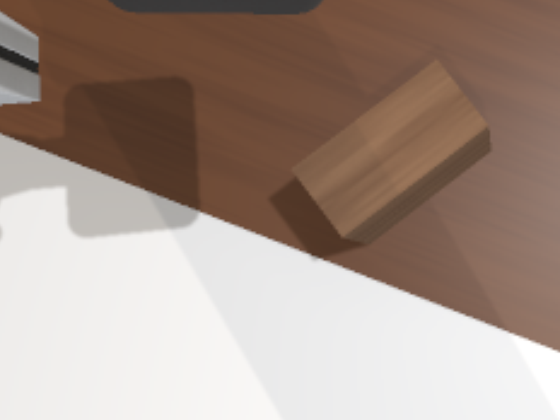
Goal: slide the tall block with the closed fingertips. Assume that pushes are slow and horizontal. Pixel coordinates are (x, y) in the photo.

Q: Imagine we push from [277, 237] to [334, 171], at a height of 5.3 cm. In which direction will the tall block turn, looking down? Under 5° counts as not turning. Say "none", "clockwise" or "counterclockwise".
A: clockwise
